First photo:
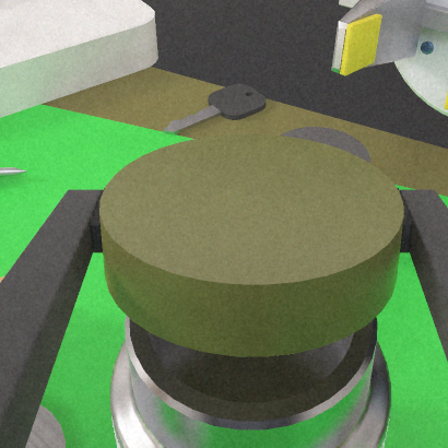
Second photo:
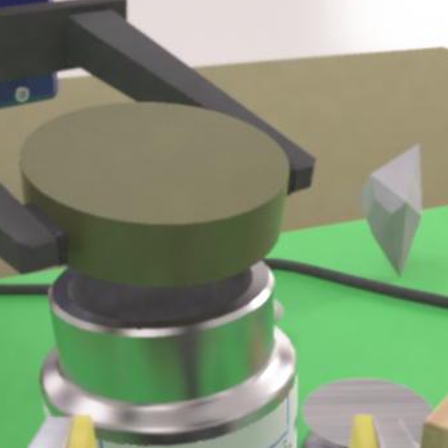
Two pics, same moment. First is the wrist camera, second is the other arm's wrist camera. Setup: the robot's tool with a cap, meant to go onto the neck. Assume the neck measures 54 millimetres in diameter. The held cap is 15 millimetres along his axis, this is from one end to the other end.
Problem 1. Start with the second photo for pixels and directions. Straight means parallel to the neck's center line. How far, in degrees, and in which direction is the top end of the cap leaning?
5.9° to the right
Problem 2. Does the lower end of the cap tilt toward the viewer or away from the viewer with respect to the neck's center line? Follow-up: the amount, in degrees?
away, 10.4 degrees
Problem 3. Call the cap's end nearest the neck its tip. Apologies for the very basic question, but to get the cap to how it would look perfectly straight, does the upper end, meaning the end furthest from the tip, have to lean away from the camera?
Yes
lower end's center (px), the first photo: (250, 258)
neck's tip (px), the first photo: (251, 310)
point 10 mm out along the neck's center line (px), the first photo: (251, 278)
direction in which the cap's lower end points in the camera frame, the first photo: [-0.01, 0.92, 0.39]
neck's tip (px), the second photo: (160, 279)
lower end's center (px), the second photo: (155, 215)
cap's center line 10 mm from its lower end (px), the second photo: (156, 174)
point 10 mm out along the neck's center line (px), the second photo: (157, 239)
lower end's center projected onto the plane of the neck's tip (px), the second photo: (161, 279)
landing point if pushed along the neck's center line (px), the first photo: (250, 310)
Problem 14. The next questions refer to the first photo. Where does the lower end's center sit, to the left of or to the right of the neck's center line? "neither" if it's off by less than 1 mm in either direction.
neither
